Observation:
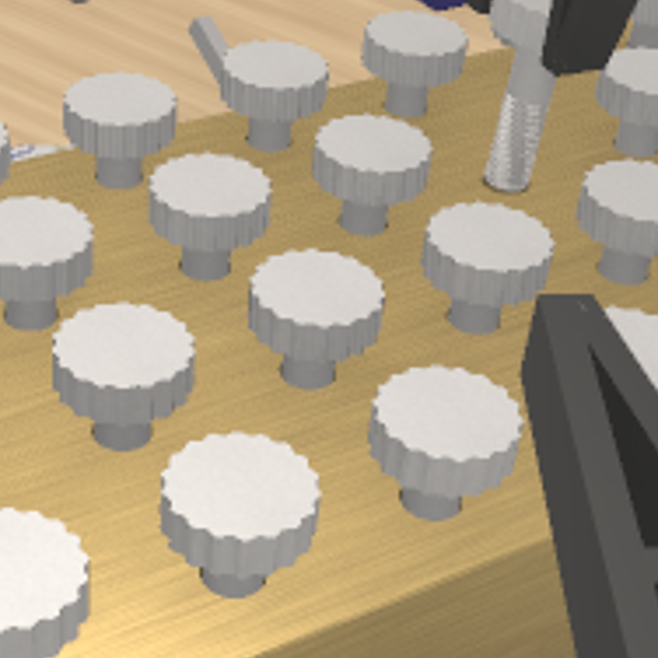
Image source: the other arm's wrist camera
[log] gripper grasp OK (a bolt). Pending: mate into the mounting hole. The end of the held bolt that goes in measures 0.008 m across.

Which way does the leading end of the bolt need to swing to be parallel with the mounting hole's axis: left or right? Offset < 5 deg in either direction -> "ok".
ok
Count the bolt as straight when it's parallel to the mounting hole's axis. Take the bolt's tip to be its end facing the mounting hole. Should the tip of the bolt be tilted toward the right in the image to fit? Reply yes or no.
yes
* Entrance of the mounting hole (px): [505, 182]
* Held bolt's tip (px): [505, 180]
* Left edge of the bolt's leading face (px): [484, 176]
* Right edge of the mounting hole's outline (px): [529, 186]
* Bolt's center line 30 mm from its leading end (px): [546, 26]
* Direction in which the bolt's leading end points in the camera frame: [-0.09, 0.76, 0.64]
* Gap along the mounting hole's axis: 0.3 mm
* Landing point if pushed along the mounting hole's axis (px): [505, 182]
